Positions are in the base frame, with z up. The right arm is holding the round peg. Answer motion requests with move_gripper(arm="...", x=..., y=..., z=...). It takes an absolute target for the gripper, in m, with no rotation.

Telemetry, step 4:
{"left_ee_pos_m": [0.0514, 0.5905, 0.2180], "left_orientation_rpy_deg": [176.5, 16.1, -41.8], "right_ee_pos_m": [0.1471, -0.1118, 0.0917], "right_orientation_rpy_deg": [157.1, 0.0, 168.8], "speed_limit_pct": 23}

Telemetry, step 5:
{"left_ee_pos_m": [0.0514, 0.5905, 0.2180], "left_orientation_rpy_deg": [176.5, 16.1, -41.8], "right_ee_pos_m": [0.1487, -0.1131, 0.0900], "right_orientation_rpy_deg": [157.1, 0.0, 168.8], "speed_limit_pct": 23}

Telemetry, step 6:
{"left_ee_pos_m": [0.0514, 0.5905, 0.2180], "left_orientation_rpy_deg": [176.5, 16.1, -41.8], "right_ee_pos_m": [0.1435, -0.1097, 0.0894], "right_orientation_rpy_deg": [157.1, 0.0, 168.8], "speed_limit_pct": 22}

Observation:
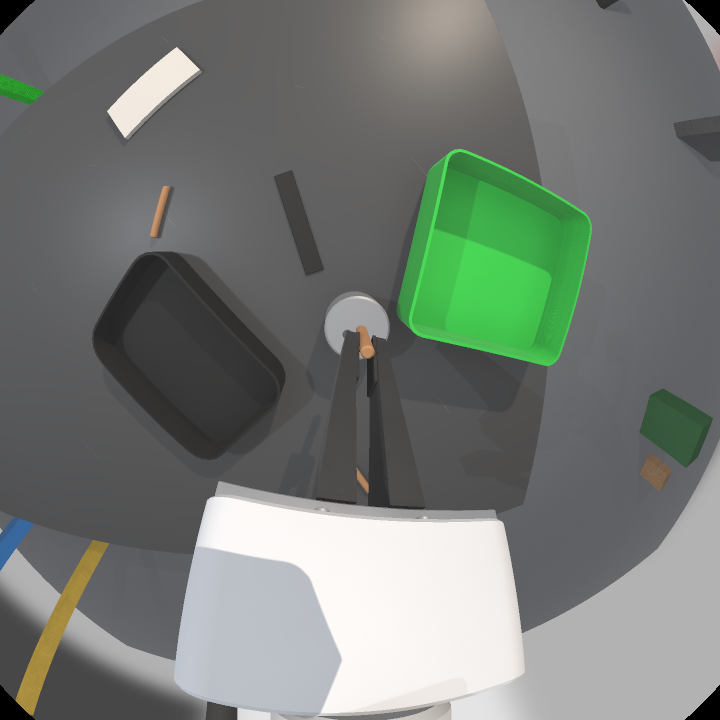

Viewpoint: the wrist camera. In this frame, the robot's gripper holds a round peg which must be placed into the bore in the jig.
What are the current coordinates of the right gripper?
[0.1435, -0.1097, 0.0894]
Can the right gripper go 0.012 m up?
move_gripper(arm="right", x=0.1435, y=-0.1097, z=0.1014)
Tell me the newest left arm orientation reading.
[176.5, 16.1, -41.8]
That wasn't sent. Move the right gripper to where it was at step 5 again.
move_gripper(arm="right", x=0.1487, y=-0.1131, z=0.0900)
